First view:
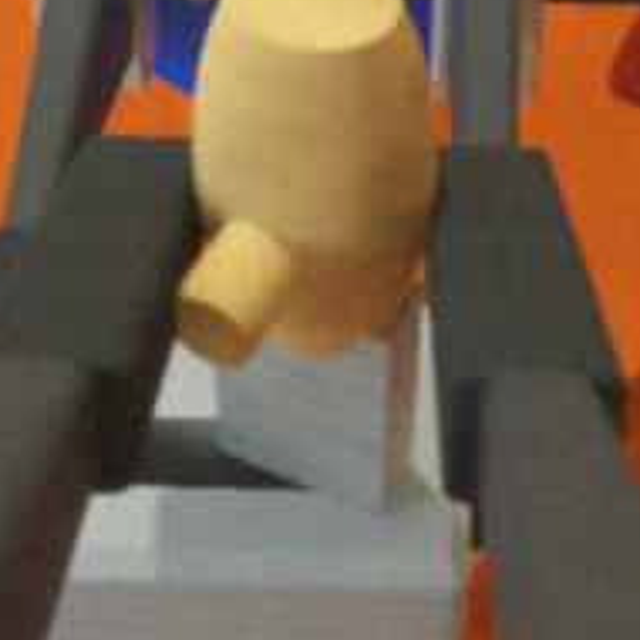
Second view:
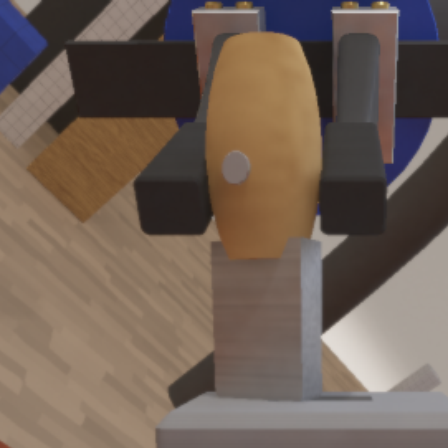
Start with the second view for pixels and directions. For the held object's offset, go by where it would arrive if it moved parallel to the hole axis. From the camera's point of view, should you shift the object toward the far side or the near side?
The near side
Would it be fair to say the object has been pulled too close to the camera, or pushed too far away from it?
pushed
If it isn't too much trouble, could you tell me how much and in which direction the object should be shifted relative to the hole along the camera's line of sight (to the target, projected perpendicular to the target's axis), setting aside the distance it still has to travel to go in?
0.8 mm toward the camera
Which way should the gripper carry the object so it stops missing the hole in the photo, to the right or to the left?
It should carry it to the right.
